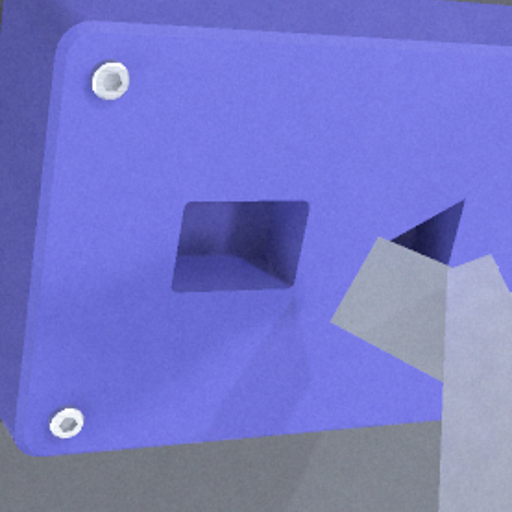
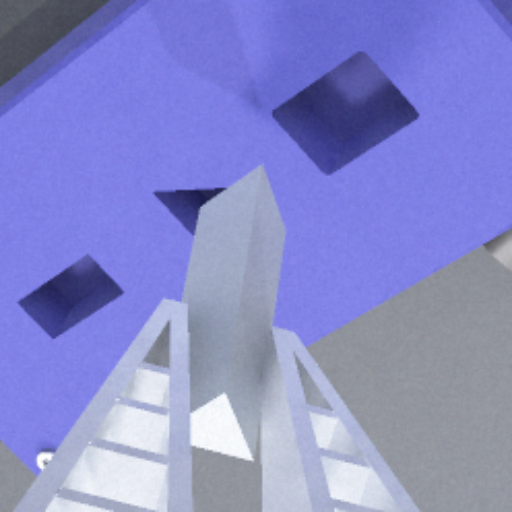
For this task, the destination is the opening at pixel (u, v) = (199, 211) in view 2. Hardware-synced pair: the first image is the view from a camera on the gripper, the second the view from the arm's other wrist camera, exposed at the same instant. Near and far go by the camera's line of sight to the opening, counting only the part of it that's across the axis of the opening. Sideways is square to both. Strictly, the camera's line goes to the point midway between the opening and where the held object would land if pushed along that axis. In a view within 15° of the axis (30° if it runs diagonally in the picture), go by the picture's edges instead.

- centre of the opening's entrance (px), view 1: (431,242)
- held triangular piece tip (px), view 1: (374,291)
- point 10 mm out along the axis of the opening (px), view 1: (473,279)
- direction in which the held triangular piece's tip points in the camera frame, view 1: [-0.51, -0.34, 0.79]
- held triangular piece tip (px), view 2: (249,200)
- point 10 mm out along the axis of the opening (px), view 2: (176,253)
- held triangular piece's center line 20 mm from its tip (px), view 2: (229,319)
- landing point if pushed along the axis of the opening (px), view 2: (271,156)
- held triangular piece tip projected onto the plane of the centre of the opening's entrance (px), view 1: (331,250)
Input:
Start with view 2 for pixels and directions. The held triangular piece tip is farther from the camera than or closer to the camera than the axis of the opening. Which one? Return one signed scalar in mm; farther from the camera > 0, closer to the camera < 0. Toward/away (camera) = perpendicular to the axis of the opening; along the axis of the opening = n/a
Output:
-13
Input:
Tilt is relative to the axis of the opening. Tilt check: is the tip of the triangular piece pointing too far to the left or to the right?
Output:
left
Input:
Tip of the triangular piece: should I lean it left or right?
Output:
Right.
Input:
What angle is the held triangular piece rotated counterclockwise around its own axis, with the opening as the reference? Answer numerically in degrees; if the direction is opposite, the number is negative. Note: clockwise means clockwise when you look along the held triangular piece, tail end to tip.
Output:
31.2
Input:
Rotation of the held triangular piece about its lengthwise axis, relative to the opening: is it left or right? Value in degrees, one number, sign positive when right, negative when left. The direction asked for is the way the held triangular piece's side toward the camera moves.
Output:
-31.2
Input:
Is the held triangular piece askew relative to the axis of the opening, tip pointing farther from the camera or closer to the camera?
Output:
closer
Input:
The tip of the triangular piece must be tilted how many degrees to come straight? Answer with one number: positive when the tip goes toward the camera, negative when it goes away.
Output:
-5.3°
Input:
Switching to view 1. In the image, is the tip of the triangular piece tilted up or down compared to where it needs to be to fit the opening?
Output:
down
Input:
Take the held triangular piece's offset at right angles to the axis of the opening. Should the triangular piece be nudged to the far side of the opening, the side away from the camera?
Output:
Yes
